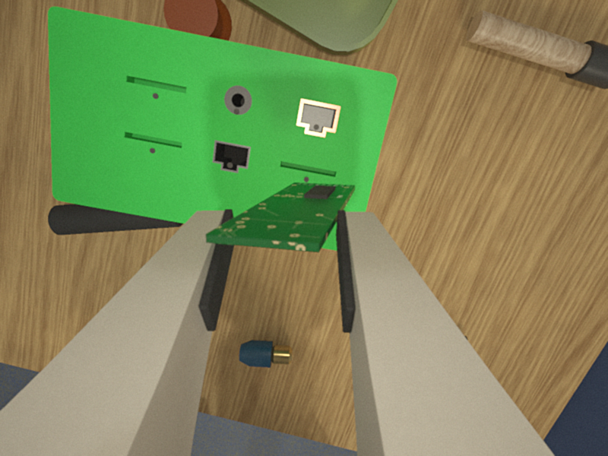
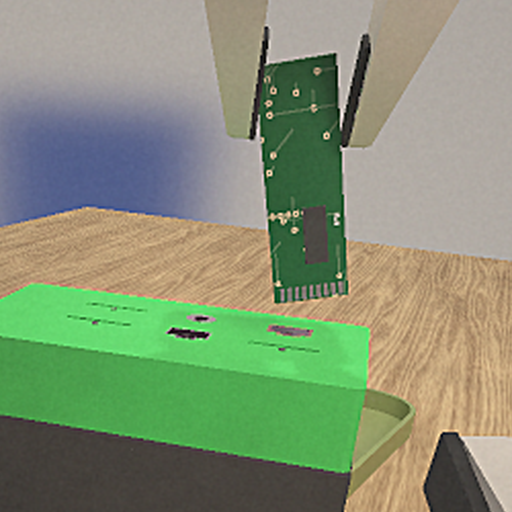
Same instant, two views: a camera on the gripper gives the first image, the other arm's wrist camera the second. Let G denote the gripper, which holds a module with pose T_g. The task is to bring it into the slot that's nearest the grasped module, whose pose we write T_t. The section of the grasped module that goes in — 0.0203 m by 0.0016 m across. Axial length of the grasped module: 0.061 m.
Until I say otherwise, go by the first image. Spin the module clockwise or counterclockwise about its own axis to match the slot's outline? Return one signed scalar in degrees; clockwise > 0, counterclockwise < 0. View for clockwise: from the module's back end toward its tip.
+10
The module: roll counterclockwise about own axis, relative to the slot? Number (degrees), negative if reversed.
+10
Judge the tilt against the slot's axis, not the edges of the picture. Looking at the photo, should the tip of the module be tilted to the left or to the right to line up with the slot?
To the left.
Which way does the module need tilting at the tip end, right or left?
Left
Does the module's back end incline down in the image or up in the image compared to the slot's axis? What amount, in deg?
Up, 1°
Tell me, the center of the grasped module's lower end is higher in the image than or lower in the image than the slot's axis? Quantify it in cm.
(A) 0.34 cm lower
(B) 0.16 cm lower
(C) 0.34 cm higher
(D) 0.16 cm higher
A
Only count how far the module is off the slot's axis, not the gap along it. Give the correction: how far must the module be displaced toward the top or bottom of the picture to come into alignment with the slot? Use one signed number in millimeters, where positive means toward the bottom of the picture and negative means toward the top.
-3.4 mm
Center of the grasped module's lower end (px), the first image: (324, 185)
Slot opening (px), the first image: (308, 169)
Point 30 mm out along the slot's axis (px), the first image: (308, 183)
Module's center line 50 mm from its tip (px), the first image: (278, 226)
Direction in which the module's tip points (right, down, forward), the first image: [0.23, -0.27, 0.93]
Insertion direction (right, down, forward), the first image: [0.01, -0.29, 0.96]
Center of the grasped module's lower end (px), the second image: (311, 298)
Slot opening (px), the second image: (283, 346)
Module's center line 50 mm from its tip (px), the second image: (298, 105)
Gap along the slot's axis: 1.54 cm
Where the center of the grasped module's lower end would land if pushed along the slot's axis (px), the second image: (302, 351)
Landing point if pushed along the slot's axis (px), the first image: (322, 178)
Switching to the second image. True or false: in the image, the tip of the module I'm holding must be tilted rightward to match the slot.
False
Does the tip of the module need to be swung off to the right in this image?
No.
